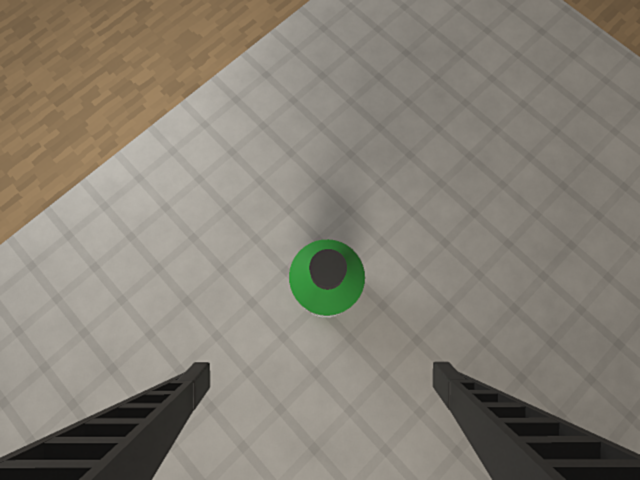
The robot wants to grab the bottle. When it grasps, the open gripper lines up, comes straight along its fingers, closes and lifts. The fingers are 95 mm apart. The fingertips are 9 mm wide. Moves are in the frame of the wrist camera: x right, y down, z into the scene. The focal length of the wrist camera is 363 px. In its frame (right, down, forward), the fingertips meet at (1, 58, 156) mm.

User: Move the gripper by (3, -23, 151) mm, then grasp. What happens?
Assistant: It's held firmly, and lifts cleanly.
